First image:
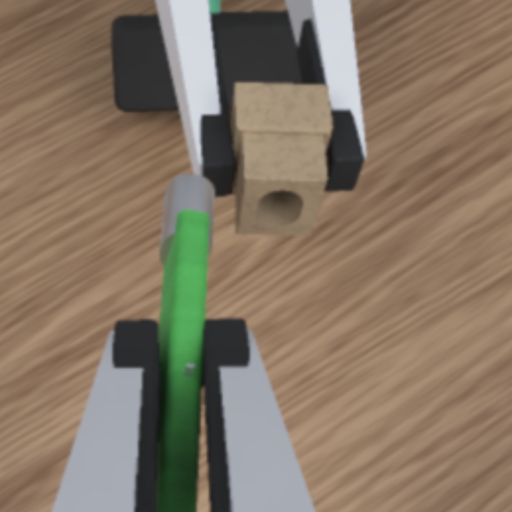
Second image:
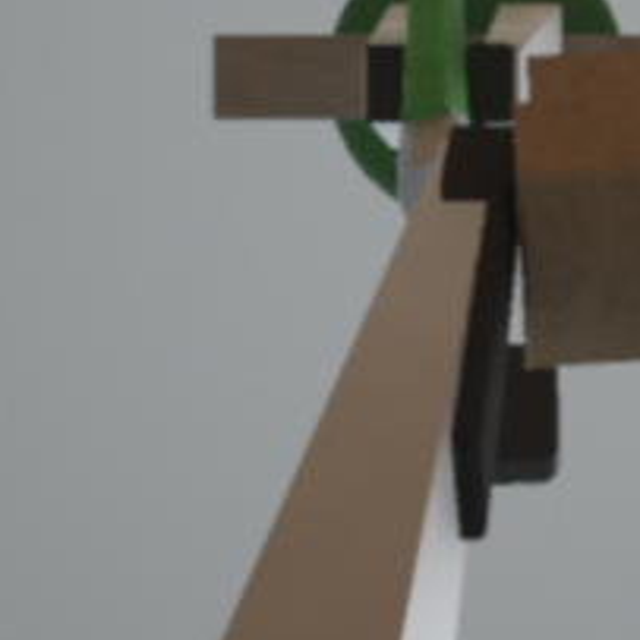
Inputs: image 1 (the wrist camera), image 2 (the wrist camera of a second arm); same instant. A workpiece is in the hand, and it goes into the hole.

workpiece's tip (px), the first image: (189, 194)
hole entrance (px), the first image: (279, 209)
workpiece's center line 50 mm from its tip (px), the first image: (172, 452)
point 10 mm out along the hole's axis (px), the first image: (281, 250)
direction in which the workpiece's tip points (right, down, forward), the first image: [0.06, -0.84, 0.54]
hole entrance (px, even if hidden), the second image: (606, 129)
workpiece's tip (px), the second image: (438, 202)
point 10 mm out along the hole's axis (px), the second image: (598, 82)
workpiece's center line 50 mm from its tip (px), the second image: (437, 22)
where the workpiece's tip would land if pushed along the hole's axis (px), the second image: (436, 241)
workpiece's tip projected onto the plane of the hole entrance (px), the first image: (189, 163)
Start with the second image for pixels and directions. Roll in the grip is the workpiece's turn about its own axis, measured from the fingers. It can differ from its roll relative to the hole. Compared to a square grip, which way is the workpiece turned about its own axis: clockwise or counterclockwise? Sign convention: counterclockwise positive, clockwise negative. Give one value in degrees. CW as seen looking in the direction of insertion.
-12
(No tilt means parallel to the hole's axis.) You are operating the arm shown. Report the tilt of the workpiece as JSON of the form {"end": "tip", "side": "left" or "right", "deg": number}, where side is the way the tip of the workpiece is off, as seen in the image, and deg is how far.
{"end": "tip", "side": "right", "deg": 2}
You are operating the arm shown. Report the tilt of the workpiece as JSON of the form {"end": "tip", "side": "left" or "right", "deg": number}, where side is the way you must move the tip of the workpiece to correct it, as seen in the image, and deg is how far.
{"end": "tip", "side": "left", "deg": 2}
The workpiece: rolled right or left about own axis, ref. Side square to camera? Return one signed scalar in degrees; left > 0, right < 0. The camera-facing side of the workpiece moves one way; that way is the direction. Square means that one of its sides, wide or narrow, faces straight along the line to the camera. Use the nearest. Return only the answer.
14
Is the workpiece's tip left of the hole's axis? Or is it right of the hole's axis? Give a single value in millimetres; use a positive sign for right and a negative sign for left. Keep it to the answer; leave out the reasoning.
-18.4
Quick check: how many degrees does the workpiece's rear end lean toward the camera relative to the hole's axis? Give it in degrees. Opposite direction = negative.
-3
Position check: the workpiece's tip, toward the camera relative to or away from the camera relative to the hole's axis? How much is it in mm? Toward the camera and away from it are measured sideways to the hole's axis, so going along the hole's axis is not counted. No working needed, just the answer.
away, 13.2 mm
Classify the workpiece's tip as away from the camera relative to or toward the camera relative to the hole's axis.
away
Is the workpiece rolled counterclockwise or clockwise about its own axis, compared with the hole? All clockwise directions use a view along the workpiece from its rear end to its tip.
clockwise
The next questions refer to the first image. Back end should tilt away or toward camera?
away
